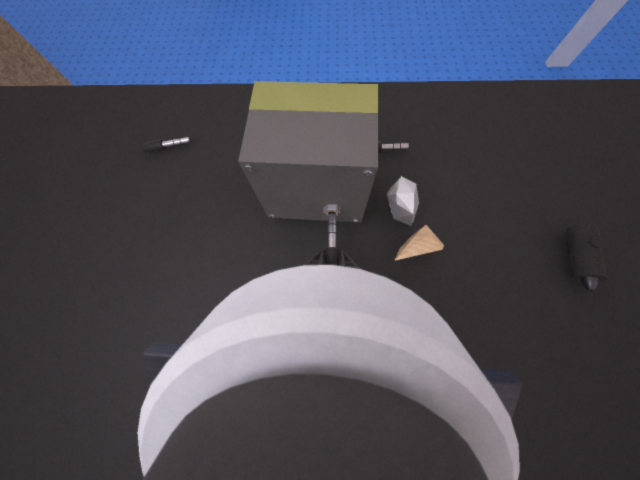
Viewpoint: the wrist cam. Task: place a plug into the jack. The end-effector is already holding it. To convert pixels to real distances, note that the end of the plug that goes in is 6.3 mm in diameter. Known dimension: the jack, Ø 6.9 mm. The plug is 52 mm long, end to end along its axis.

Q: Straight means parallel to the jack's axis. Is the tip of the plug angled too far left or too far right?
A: Too far left

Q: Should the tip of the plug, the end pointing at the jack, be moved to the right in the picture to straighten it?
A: Yes
